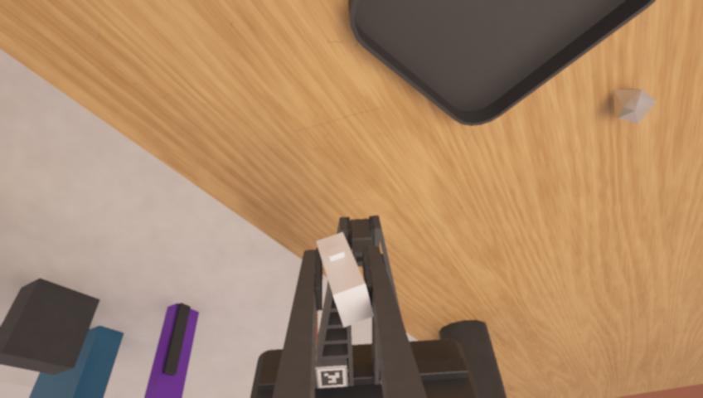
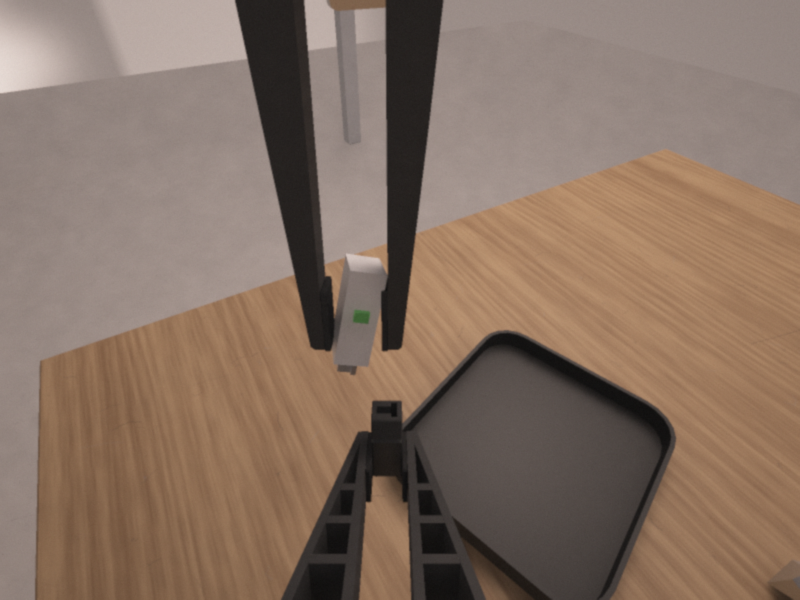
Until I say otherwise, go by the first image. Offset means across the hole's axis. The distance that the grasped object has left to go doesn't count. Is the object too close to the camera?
Yes.
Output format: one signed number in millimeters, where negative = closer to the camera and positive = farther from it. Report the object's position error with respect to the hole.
-14
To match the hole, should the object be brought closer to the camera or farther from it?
Farther
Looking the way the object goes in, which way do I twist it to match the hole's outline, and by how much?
Clockwise, 10°
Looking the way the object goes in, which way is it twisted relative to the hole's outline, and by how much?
Counterclockwise, 10°
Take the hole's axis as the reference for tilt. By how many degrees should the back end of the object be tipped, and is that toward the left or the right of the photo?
12°, toward the left.
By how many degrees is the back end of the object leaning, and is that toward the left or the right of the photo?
12°, toward the right.
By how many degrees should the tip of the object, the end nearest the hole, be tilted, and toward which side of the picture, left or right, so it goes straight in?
12° to the right
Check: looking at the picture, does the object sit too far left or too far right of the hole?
Too far left
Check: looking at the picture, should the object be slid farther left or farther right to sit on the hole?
Farther right
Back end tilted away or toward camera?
toward
